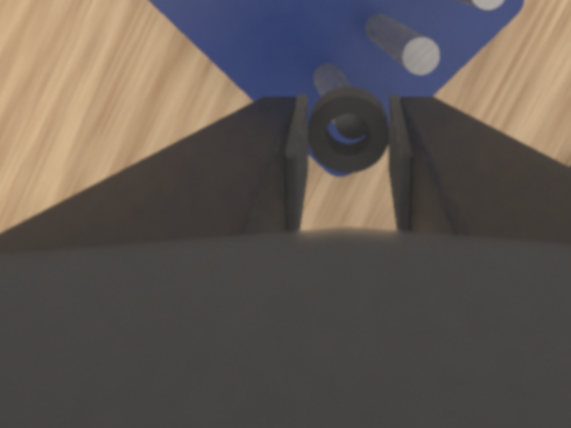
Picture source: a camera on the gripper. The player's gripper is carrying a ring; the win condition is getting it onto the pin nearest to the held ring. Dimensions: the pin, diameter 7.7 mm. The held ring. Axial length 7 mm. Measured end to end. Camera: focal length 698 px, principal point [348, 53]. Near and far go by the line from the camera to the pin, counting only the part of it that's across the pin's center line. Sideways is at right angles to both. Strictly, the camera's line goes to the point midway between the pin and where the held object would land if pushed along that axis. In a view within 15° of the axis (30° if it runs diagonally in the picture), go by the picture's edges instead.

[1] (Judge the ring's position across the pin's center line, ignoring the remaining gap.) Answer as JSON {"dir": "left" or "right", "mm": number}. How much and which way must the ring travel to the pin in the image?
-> {"dir": "right", "mm": 1.1}

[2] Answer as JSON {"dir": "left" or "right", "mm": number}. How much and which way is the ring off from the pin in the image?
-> {"dir": "left", "mm": 1.1}

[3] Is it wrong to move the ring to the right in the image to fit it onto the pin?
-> No

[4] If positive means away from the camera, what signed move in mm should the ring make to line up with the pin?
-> +0.6 mm

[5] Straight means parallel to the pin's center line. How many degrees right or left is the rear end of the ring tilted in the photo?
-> 10° left.

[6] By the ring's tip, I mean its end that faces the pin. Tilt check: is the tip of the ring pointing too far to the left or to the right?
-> right

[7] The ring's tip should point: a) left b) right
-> a
